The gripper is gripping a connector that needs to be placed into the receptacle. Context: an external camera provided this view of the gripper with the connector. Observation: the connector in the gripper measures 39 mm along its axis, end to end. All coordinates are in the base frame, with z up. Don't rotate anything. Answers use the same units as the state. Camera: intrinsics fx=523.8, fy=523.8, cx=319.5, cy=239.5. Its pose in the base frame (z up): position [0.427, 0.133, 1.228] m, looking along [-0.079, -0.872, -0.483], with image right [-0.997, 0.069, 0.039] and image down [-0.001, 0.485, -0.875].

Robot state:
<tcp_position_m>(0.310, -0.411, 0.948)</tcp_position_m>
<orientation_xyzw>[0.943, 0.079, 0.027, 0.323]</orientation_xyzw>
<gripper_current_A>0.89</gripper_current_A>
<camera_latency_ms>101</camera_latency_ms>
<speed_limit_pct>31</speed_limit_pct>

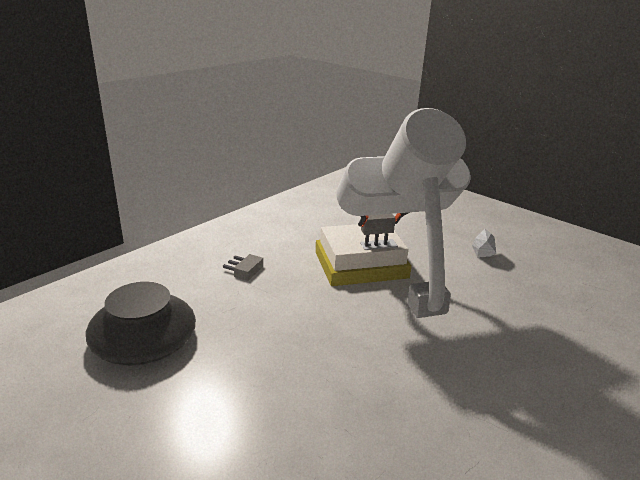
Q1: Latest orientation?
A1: [0.943, 0.079, 0.027, 0.323]
